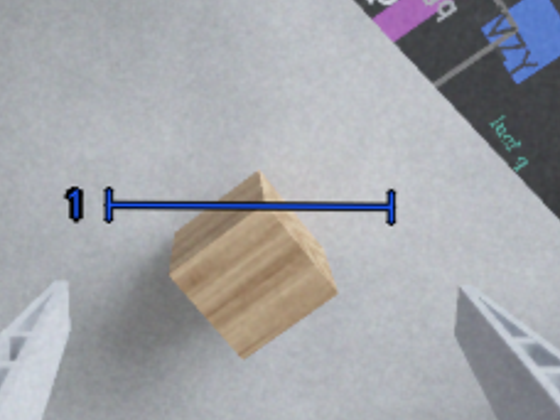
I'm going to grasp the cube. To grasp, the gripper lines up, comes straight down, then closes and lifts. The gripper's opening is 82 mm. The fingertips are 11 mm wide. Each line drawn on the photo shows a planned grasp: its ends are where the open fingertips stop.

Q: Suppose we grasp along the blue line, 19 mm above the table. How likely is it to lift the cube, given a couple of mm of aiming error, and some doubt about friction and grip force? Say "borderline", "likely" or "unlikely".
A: unlikely
